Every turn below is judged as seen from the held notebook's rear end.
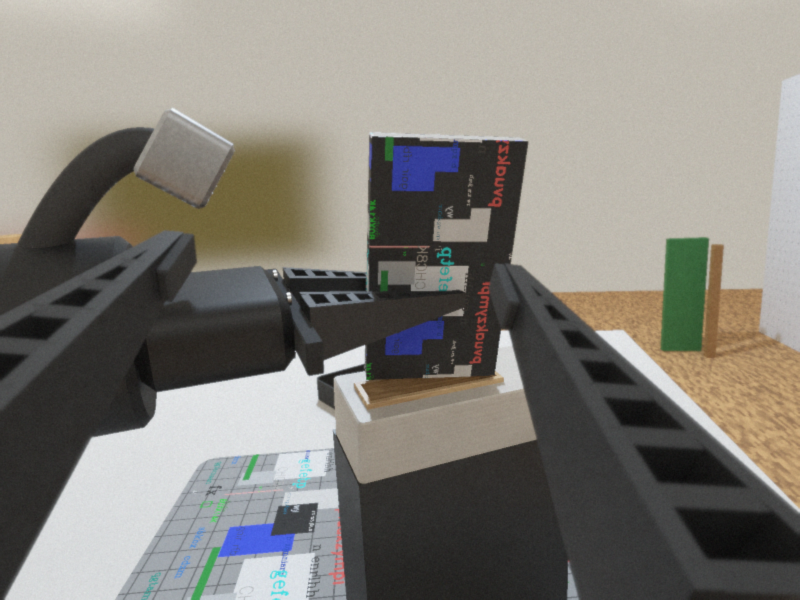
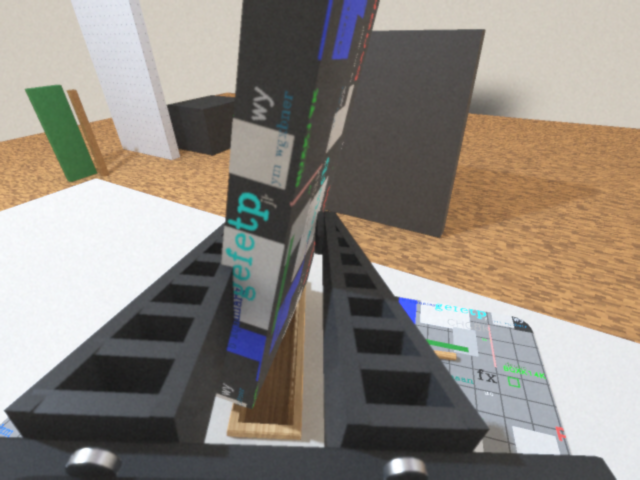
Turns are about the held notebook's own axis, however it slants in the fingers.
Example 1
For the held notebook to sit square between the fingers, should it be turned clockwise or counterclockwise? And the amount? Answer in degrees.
counterclockwise, 14 deg
